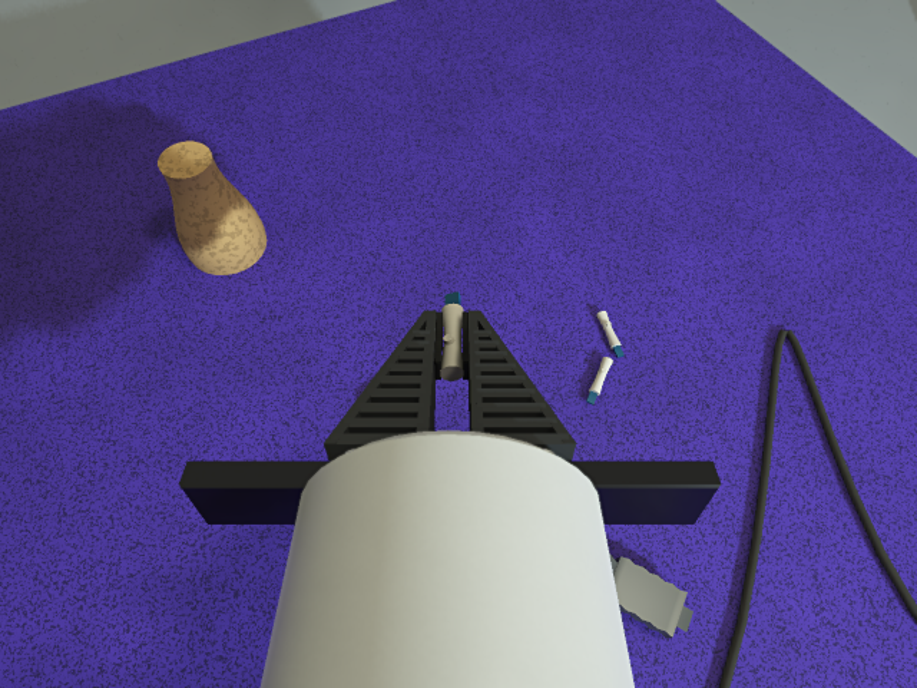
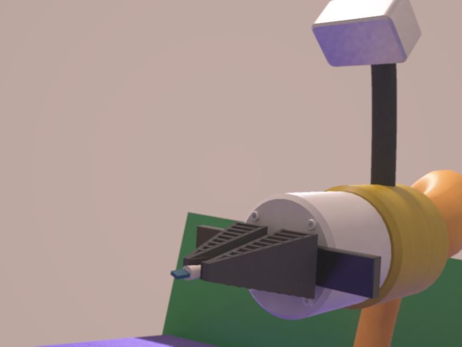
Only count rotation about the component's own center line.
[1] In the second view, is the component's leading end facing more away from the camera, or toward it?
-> toward

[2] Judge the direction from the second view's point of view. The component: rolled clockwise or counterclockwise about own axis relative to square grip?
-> clockwise

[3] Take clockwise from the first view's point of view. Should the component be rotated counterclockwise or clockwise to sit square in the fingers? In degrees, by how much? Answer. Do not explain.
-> clockwise, 18°

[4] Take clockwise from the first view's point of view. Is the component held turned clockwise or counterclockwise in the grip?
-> counterclockwise
